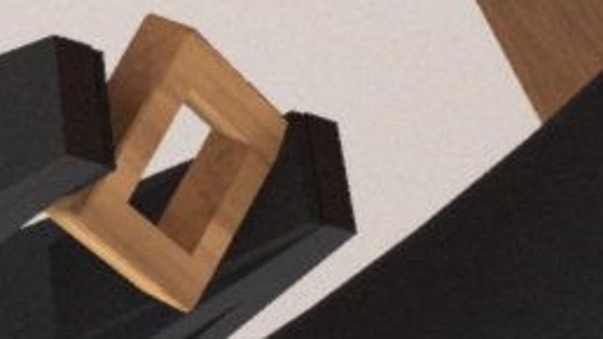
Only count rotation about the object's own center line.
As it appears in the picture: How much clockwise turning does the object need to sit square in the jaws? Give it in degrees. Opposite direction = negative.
-17.7
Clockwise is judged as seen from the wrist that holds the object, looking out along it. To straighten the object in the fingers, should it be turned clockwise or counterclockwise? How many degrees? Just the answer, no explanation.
17.7 degrees clockwise
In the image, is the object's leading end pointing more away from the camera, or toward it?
Toward
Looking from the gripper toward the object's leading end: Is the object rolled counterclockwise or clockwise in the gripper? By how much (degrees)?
17.7 degrees counterclockwise
